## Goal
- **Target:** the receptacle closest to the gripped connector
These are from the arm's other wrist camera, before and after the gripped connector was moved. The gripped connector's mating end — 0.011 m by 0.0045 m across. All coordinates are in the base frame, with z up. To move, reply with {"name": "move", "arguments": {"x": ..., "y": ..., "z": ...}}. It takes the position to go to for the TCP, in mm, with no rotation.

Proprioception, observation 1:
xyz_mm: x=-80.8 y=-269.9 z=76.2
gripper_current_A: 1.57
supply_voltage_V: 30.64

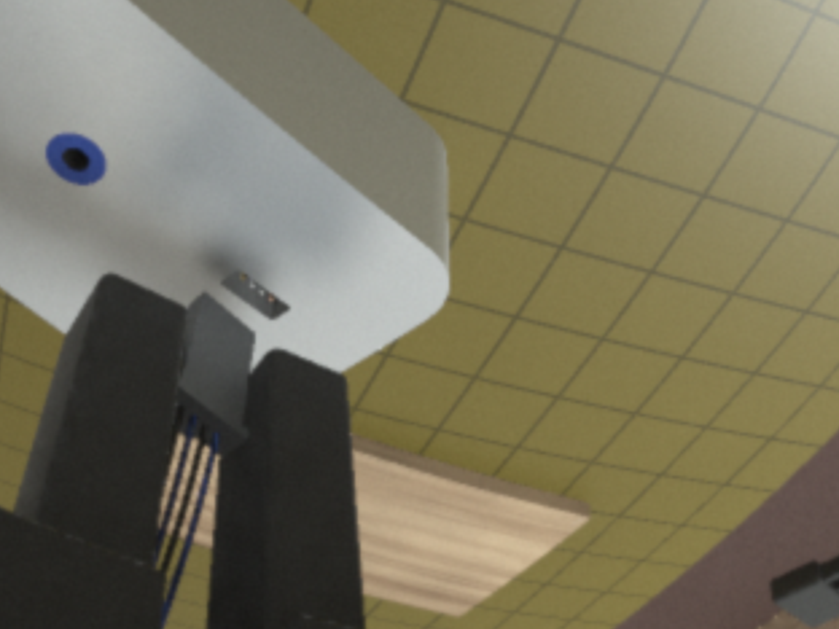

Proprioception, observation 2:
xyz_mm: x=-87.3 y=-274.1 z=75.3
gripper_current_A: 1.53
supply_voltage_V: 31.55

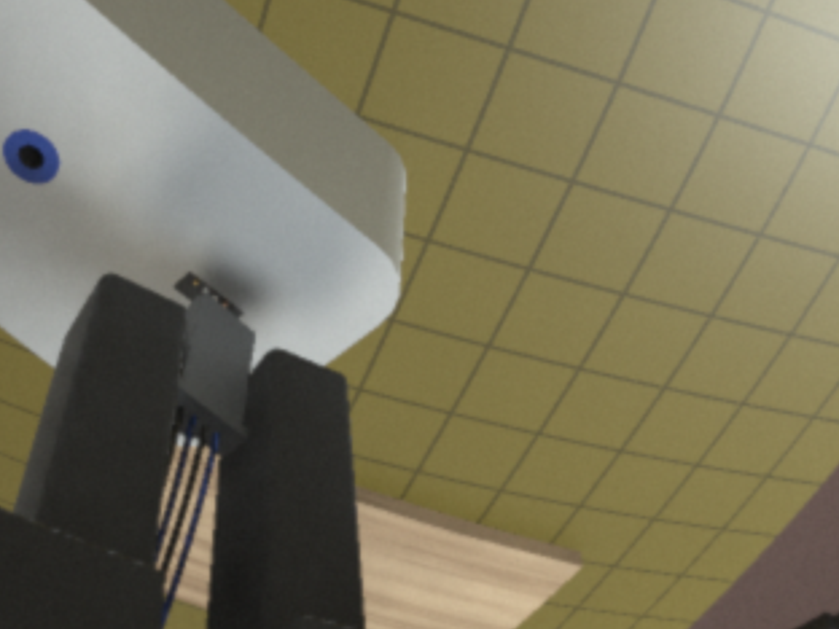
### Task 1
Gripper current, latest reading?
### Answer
1.53 A
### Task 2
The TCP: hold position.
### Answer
{"name": "move", "arguments": {"x": -87.3, "y": -274.1, "z": 75.3}}
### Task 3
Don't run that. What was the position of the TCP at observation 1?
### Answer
x=-80.8 y=-269.9 z=76.2
